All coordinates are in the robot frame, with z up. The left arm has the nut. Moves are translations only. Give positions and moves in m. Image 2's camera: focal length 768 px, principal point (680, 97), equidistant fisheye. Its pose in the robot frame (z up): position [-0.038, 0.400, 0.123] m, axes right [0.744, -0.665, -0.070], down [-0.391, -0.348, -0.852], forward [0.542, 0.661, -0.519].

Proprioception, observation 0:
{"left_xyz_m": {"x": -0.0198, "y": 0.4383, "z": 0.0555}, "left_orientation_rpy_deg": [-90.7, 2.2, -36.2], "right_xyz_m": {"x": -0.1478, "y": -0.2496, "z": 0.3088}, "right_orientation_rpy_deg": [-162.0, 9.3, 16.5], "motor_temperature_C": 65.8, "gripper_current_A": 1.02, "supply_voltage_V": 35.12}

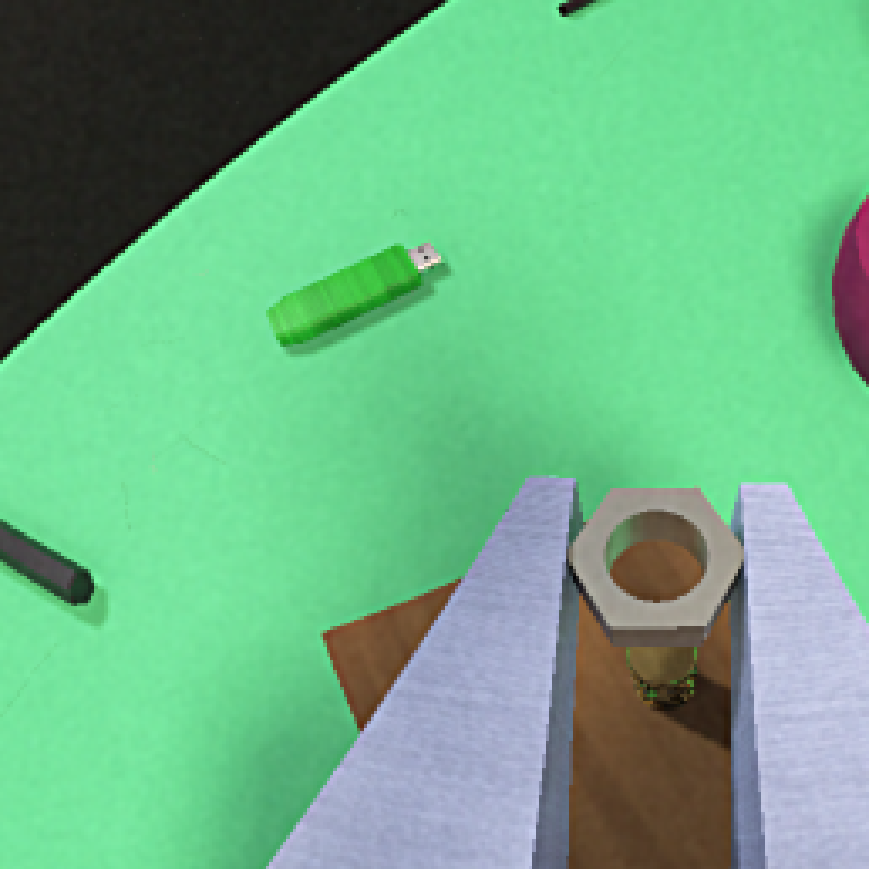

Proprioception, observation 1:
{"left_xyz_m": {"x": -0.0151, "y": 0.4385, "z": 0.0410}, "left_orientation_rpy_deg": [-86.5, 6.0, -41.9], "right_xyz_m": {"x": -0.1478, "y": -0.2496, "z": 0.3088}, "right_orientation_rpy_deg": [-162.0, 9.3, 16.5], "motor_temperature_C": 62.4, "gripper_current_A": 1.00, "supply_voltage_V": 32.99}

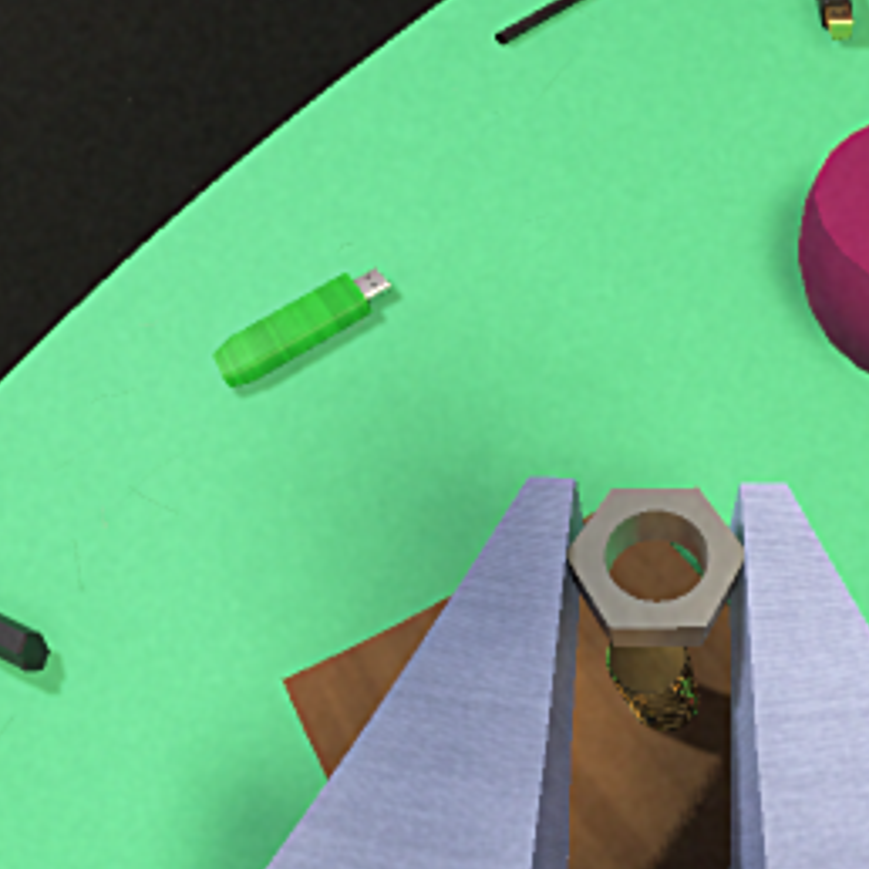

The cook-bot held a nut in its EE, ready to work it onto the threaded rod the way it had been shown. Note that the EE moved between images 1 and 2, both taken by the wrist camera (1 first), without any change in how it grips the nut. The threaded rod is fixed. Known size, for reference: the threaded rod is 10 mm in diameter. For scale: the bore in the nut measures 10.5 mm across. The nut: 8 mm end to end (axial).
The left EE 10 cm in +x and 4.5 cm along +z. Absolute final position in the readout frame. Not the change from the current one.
{"x": 0.0849, "y": 0.4385, "z": 0.0860}
